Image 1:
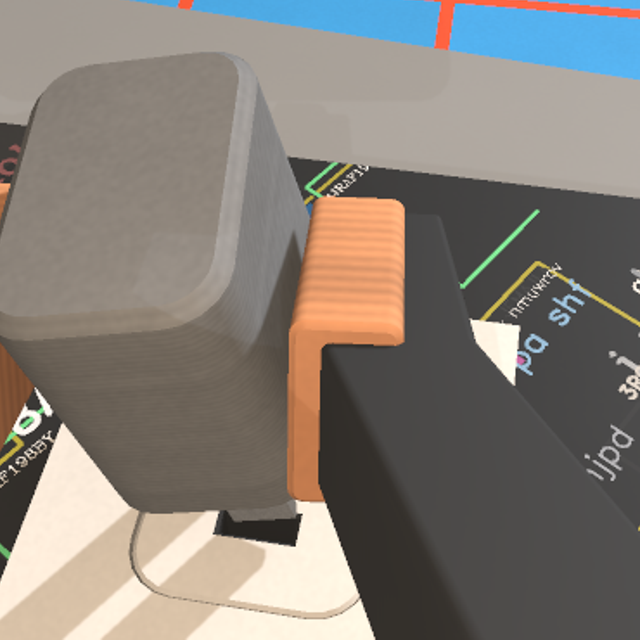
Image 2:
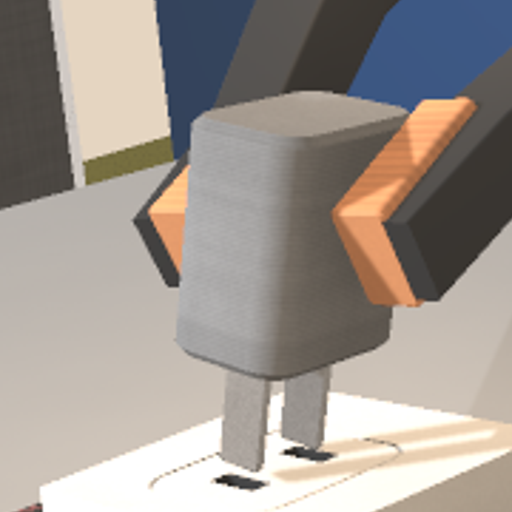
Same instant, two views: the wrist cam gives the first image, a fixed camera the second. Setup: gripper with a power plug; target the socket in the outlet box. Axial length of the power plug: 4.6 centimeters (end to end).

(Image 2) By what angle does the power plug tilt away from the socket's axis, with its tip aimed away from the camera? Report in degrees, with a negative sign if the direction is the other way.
4
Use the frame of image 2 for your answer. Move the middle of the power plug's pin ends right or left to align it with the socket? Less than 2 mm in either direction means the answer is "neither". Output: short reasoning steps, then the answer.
Tip at x=271, y=454, socket at x=274, y=467
Gap along the axis ≈ 2.0 mm
Pushed straight in, it lands at x=272, y=468
Its miss has a component of 2.1 px left
Scale that way ≈ 7.51 px/mm
Offset = 2.1 / 7.51 = 0.3 mm
Answer: neither
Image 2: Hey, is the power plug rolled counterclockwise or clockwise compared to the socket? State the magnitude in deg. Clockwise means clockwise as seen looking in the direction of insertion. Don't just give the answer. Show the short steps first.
Across its tip, its midline runs from x=253, y=447 to x=289, y=461
Matched to the socket, that would run from x=255, y=447 to x=287, y=462
So it's rolled about 7° counterclockwise
Answer: counterclockwise, 7 degrees
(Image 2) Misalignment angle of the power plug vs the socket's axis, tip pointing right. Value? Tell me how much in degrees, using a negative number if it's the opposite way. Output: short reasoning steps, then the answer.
Tip at x=271, y=454
30 mm back along its center line: x=292, y=239
If it were straight, that would be at x=247, y=237
The difference has a component of 45.0 px right
At about 7.89 px/mm, that's 45.0 / 7.89 = 5.7 mm
Its tail end leans asin(5.7 / 30) = 11° that way, so its tip points left
Answer: -11
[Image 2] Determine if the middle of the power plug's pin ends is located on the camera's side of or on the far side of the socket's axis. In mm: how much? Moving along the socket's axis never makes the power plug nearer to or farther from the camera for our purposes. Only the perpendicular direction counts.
camera's side, 0.2 mm
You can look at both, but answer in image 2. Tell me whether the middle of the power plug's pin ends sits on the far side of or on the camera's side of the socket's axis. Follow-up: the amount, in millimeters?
camera's side, 0.2 mm
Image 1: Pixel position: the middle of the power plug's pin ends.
x=272, y=454
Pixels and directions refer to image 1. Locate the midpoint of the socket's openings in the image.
x=271, y=467
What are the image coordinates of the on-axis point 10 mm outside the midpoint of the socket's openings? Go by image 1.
x=266, y=414
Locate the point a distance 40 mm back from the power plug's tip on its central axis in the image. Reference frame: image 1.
x=146, y=224
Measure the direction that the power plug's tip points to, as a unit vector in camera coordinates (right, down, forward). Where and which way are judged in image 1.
[0.18, 0.65, 0.73]
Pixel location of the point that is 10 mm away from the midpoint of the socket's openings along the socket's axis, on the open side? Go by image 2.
x=267, y=397
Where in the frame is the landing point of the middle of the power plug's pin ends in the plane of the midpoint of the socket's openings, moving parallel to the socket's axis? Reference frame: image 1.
x=273, y=465
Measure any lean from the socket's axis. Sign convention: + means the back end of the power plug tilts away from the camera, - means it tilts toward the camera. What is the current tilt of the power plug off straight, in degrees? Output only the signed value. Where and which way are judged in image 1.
-2
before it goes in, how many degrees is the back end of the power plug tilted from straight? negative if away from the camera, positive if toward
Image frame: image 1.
+2°
